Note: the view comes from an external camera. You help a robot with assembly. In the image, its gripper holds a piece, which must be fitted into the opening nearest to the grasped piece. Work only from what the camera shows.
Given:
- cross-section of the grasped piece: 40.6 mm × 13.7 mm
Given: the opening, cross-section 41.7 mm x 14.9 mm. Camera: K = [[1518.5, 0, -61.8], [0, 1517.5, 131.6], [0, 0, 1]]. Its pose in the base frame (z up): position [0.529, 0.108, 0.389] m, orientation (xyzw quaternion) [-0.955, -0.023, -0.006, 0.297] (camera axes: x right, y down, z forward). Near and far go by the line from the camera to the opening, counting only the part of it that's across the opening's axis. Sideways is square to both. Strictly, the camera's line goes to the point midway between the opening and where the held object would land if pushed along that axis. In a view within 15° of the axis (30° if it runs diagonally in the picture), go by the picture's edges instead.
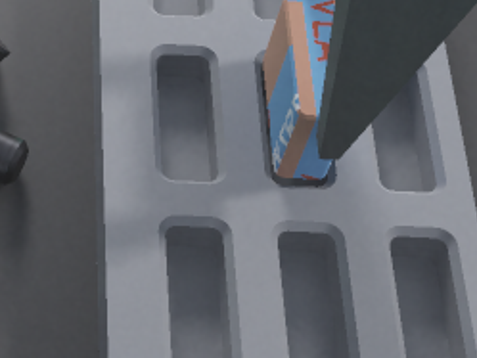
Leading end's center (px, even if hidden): x=293, y=116
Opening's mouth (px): x=294, y=117
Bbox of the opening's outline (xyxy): [260, 54, 330, 183]
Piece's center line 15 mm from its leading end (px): x=305, y=83
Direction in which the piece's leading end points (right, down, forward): [-0.03, 0.57, 0.82]
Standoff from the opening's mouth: 0 mm
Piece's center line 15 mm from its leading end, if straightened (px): x=305, y=83
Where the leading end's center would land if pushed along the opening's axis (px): x=293, y=116
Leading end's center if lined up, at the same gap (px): x=294, y=116
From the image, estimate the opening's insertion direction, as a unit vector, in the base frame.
[0.00, 0.00, -1.00]
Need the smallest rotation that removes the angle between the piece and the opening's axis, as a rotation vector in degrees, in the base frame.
[0, 0, 0]
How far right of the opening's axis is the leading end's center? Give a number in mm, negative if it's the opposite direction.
0
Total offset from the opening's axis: 0 mm
